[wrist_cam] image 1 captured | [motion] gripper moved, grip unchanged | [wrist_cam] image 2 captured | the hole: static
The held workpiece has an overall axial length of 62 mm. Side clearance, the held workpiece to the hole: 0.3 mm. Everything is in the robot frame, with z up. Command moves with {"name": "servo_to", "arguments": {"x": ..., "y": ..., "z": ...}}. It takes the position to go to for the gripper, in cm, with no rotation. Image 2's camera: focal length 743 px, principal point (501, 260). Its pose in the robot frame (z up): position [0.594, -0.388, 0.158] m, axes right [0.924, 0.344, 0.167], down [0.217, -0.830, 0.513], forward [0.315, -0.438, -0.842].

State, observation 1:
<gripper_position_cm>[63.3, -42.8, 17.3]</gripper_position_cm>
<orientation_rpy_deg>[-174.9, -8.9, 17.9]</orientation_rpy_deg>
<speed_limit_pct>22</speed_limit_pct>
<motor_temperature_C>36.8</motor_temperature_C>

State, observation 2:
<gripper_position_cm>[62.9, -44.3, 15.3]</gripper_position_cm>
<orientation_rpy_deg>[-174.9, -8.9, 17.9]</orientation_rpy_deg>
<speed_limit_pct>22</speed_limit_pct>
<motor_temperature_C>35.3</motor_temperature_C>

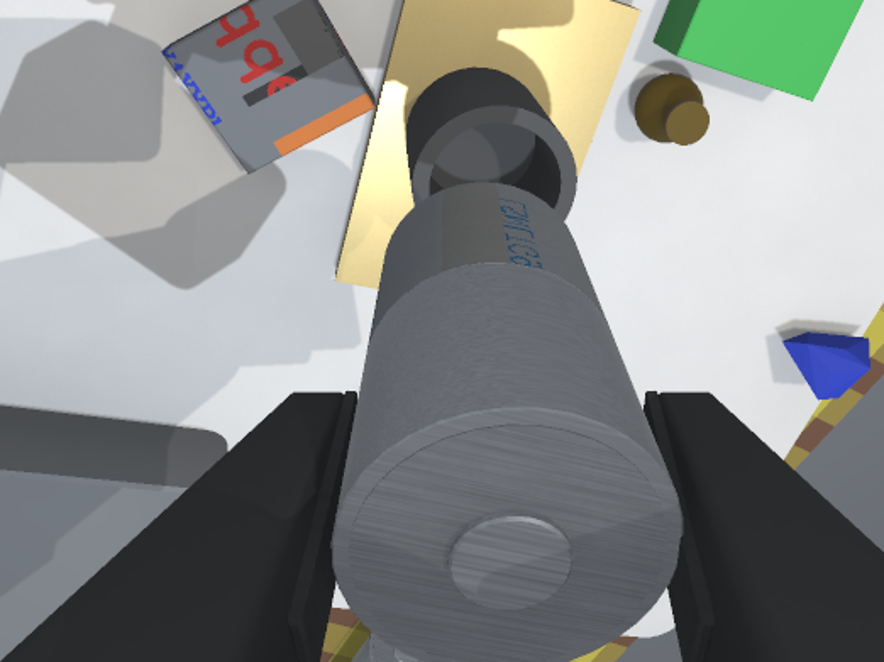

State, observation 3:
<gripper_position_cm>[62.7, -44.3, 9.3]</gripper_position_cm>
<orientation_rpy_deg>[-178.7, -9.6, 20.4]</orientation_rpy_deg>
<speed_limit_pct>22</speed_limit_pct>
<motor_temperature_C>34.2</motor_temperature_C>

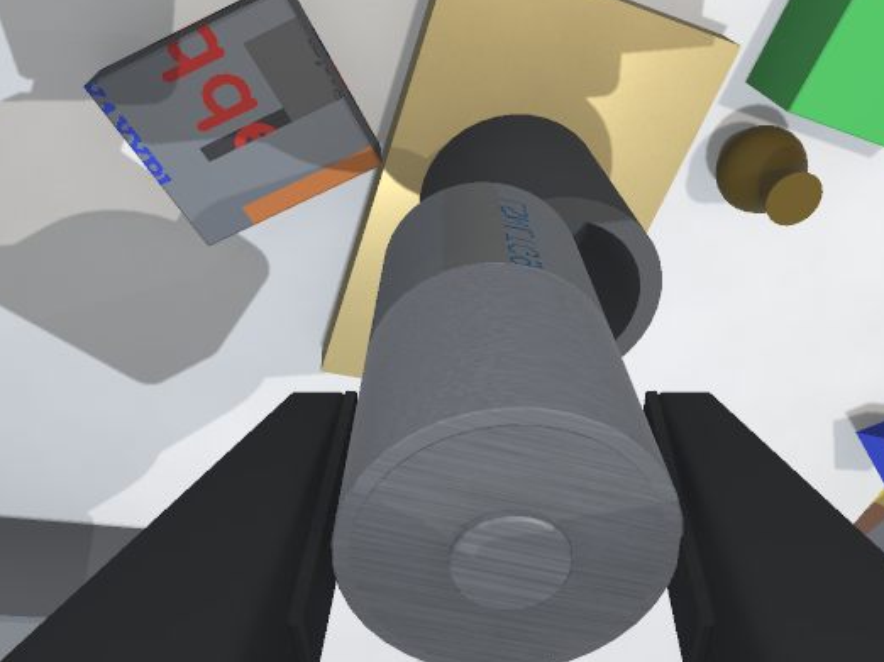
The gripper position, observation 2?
[62.9, -44.3, 15.3]

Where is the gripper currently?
[62.7, -44.3, 9.3]

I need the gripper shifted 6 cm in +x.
{"name": "servo_to", "arguments": {"x": 68.7, "y": -44.3, "z": 9.3}}

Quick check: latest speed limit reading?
22%
